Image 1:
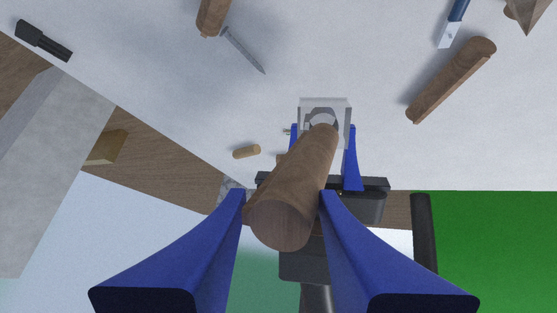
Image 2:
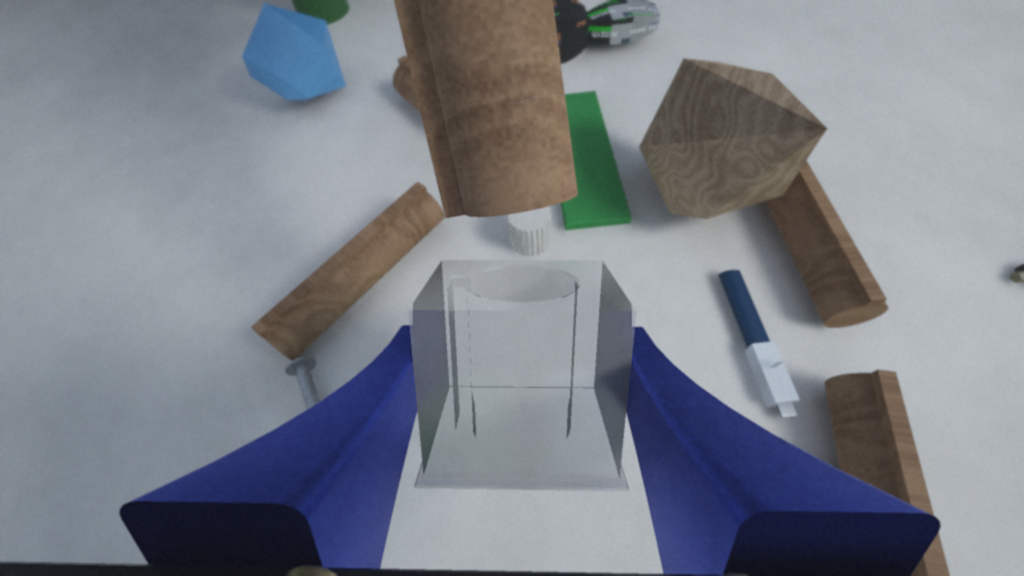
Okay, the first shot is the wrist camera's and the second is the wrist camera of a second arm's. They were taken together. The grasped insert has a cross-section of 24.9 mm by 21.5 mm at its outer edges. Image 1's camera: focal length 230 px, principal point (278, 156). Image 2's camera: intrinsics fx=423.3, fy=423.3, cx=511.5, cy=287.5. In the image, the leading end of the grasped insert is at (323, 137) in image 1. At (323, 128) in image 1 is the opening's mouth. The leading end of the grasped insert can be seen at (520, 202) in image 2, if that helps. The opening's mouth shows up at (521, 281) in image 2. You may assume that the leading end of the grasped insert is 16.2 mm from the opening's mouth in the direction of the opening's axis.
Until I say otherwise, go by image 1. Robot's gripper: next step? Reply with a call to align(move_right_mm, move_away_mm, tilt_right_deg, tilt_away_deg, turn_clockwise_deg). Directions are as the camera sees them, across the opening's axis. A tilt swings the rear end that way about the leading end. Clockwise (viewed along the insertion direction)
align(0.5, -2.1, 10, 1, -2)
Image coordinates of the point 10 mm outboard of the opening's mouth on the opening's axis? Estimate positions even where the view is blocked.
(323, 132)
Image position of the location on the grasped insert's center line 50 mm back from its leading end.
(307, 168)
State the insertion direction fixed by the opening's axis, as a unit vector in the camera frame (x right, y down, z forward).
[0.15, -0.39, 0.91]
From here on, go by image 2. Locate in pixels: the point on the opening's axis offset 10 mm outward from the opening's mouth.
(521, 233)
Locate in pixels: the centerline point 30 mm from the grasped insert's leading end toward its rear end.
(489, 22)
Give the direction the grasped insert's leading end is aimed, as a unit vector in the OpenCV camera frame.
[0.18, 0.93, 0.33]
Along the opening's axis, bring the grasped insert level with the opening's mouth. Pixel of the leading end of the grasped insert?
(520, 284)
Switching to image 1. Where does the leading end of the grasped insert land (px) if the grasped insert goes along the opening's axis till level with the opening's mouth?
(322, 131)
